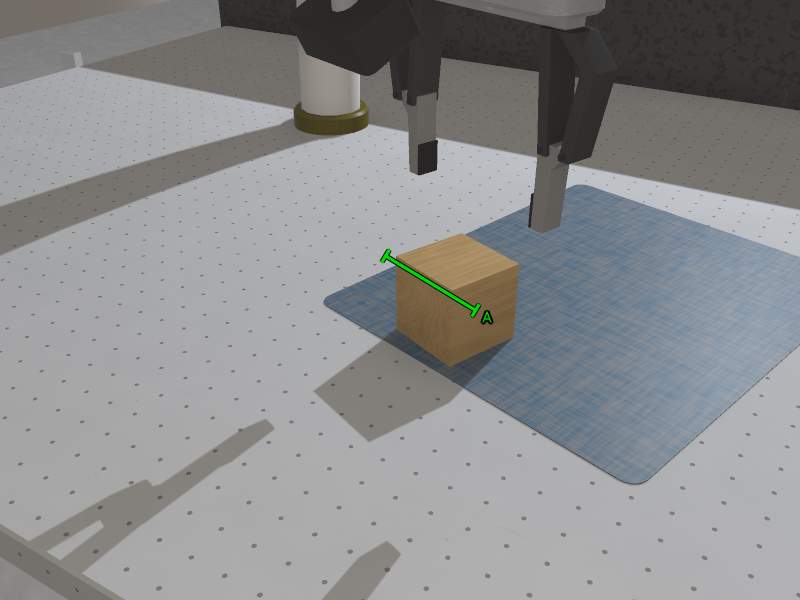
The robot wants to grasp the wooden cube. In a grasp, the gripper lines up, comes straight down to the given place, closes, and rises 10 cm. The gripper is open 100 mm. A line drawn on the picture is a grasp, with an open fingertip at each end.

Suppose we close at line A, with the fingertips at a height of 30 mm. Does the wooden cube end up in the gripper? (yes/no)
no

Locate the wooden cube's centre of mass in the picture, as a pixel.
(455, 297)
